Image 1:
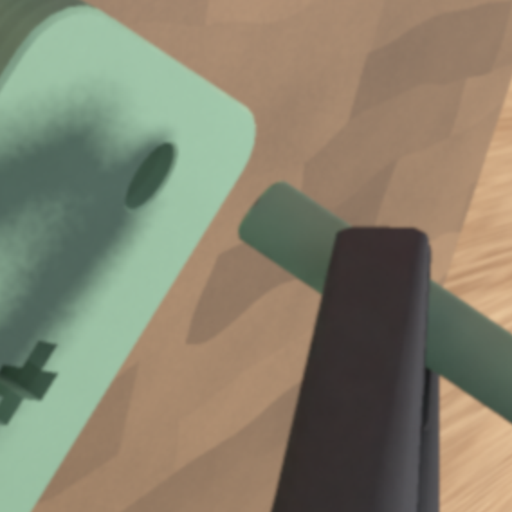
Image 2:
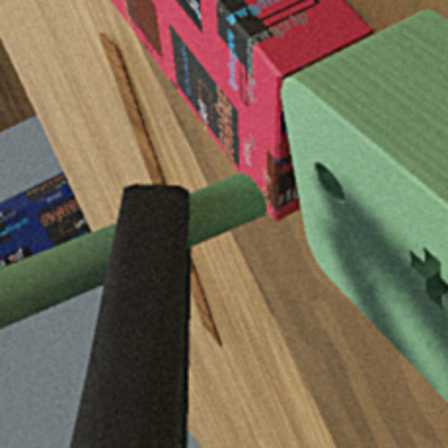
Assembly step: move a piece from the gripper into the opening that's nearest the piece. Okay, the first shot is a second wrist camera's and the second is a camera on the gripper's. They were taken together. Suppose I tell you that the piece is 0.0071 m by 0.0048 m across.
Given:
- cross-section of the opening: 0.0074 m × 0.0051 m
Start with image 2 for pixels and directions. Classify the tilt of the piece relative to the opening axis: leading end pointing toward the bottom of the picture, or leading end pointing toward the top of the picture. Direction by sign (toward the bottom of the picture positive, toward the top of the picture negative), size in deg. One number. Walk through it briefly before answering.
Leading end at (255, 192)
30 mm back along its center line: (52, 277)
If it were straight, that would be at (57, 298)
The difference has a component of 20.7 px toward the top of the picture
At about 7.92 px/mm, that's 20.7 / 7.92 = 2.6 mm
Its tail end leans asin(2.6 / 30) = 5° that way, so its leading end points toward the bottom of the picture
Answer: 5
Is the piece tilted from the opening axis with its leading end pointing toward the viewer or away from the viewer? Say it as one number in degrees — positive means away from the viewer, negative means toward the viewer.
9
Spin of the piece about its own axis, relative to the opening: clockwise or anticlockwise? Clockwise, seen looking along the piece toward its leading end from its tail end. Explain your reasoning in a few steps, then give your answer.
Across its leading end, its midline runs from (244, 176) to (266, 209)
Matched to the opening, that would run from (243, 181) to (267, 204)
So it's rolled about 21° clockwise
Answer: clockwise
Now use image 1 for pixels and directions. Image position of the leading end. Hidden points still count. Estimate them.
(258, 207)
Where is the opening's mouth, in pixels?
(151, 177)
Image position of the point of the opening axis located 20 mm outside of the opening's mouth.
(315, 280)
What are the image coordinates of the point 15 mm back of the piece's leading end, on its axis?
(387, 294)
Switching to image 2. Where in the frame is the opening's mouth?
(329, 182)
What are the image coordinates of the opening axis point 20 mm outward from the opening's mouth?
(206, 249)
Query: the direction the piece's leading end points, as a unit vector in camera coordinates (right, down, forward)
[0.84, -0.34, 0.43]
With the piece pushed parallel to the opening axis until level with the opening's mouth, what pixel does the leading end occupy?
(315, 160)
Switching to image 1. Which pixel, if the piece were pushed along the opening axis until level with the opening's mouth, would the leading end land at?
(178, 157)
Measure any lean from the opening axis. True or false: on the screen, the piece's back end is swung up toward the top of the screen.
False
